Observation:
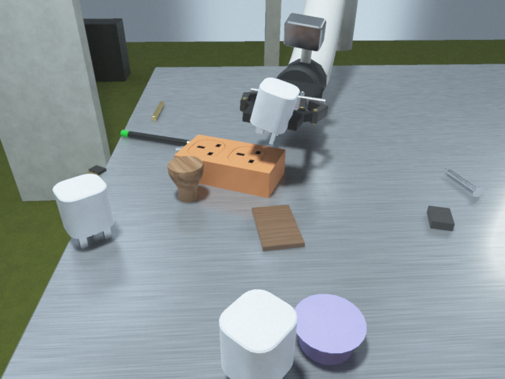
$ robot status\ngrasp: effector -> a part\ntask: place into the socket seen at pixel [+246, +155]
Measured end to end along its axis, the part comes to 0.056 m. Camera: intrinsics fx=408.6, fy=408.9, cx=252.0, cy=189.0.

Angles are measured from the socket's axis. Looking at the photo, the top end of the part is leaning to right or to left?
right
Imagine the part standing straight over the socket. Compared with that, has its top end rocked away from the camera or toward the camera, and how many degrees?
Toward the camera, 5.0 degrees.
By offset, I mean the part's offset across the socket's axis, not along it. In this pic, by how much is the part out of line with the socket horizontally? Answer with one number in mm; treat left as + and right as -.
-20.2 mm
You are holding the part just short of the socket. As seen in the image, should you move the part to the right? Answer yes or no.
No
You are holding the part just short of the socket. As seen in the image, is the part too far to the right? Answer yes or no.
Yes
